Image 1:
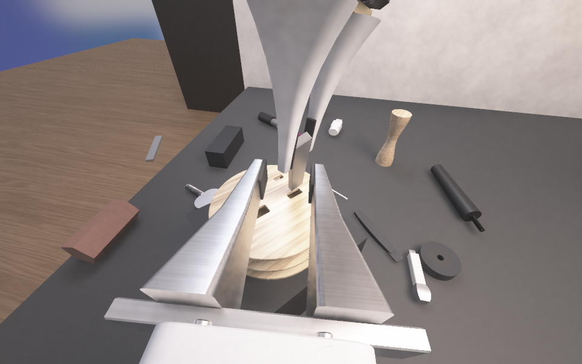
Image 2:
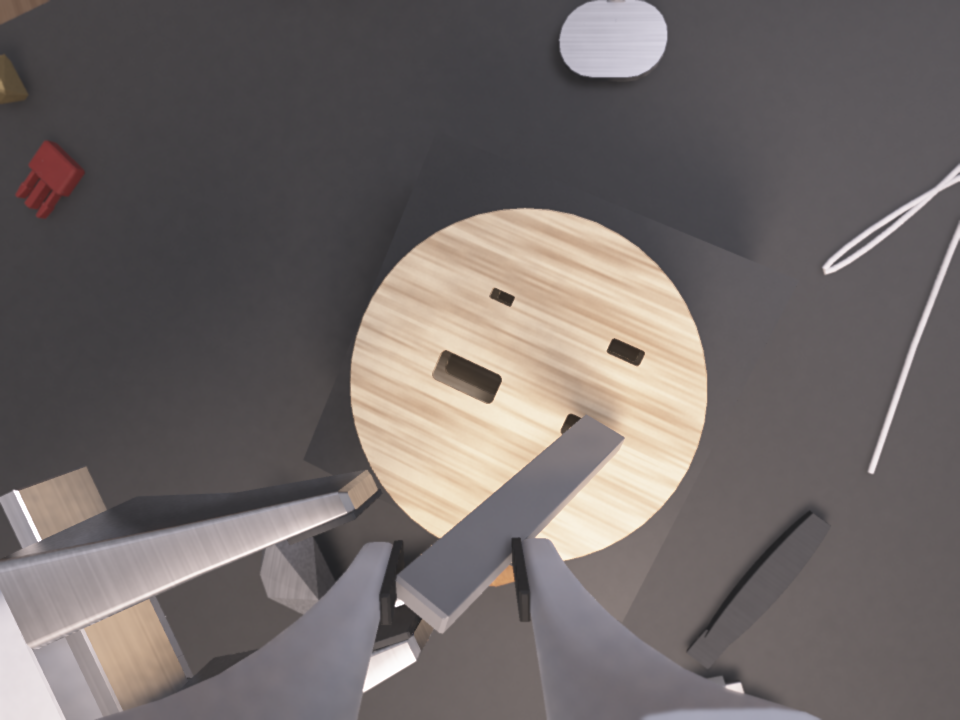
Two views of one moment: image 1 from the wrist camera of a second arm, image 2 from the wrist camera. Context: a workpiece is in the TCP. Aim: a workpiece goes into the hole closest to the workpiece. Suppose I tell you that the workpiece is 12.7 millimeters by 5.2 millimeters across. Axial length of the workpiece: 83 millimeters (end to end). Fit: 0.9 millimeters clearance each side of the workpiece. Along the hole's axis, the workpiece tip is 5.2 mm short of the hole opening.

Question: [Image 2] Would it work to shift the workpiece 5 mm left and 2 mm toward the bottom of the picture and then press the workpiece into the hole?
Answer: No. Tilt the workpiece's rear end 24° right and 14° toward the top of the picture, pivoting on its tip. Then make that move, and push it straight in.
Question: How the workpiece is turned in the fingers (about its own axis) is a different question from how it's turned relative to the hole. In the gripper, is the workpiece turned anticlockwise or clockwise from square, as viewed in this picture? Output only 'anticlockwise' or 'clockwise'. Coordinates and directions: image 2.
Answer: clockwise
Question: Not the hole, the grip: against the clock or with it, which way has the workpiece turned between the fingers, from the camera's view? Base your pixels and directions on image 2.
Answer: with
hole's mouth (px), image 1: [294, 193]
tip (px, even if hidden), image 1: [295, 185]
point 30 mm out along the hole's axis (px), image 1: [295, 167]
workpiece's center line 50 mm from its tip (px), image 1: [297, 163]
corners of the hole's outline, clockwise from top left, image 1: [285, 194], [298, 187], [303, 192], [290, 199]
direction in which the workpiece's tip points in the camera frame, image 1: [-0.02, 0.31, 0.95]
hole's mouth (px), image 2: [586, 433]
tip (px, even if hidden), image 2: [603, 431]
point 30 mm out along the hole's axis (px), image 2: [585, 456]
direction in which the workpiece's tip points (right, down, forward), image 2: [0.58, -0.31, 0.76]
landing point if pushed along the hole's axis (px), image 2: [602, 428]
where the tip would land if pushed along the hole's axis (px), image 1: [295, 189]
